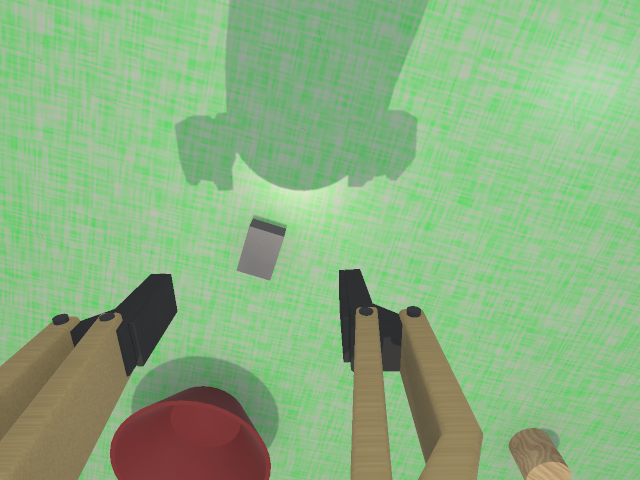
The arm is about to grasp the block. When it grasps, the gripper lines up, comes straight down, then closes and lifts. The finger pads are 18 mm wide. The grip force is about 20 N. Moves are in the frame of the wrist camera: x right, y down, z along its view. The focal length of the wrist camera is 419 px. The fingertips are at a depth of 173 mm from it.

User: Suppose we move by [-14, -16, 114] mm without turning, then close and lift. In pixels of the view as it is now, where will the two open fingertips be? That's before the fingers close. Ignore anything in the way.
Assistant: [212, 249] and [311, 246]

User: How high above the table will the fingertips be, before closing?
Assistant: 7 mm

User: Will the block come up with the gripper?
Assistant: Yes

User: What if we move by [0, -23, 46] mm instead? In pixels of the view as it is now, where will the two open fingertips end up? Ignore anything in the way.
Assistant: [205, 237] and [335, 234]

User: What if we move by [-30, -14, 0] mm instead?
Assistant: [102, 258] and [266, 254]

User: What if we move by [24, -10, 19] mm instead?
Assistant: [240, 265] and [388, 261]

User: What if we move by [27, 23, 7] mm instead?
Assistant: [243, 343] and [401, 340]

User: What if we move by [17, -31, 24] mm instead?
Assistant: [227, 220] and [372, 217]

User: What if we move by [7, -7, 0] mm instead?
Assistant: [191, 276] and [356, 272]

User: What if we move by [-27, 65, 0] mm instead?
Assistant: [109, 450] and [273, 447]
